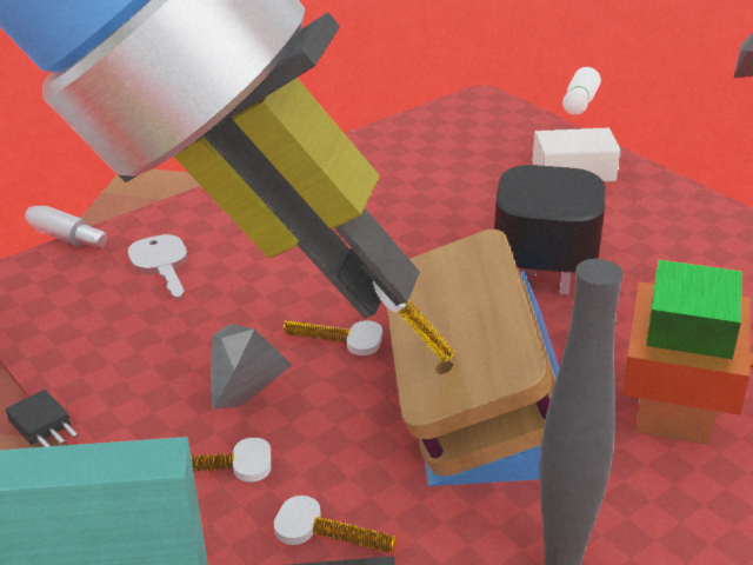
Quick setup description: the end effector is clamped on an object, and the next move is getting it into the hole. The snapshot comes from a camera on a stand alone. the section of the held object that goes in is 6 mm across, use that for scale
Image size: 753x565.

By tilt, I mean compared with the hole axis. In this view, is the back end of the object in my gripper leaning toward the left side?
Yes

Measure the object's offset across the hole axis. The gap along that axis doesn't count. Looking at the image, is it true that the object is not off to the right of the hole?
No

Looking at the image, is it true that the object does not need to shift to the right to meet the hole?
Yes

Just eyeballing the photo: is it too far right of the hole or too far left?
It's too far right.

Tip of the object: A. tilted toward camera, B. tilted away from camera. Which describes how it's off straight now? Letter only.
A

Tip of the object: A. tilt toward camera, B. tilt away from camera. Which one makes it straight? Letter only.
B

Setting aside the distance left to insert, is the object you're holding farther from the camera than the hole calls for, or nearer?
Farther

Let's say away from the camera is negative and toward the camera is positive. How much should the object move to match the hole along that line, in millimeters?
+2.1 mm

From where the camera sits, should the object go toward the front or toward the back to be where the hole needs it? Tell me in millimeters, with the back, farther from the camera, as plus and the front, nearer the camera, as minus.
-2.1 mm
